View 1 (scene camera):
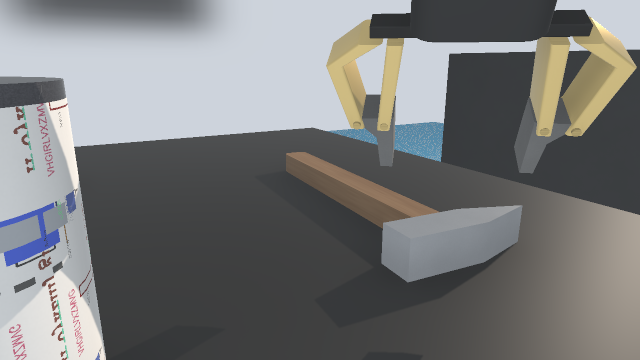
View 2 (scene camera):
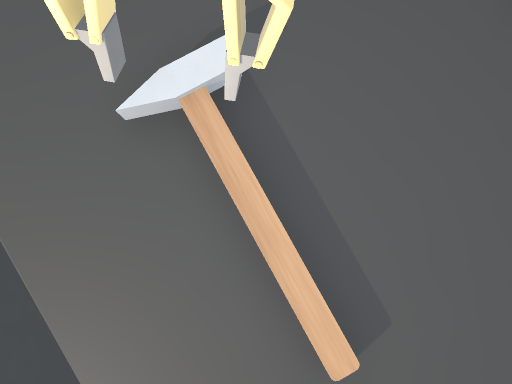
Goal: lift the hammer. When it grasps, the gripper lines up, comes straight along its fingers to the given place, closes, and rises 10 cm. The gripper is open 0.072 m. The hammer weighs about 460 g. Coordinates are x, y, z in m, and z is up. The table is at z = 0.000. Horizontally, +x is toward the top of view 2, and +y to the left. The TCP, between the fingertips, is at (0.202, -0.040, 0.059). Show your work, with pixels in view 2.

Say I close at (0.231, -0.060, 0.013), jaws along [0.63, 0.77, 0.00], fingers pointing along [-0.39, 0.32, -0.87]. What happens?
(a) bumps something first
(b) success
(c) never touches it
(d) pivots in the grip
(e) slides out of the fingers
Open fingertips: (177, 39) and (247, 95)
Their height above the table: 0.013 m
Way in: clear.
The fingers overlap it by 0.021 m from their tips.
Width at the pads: 0.035 m
Once gripped, the pads press on it head-on.
Weight: about 460 g
Center of mass: (199, 99)
The pads can hold that.
Answer: b
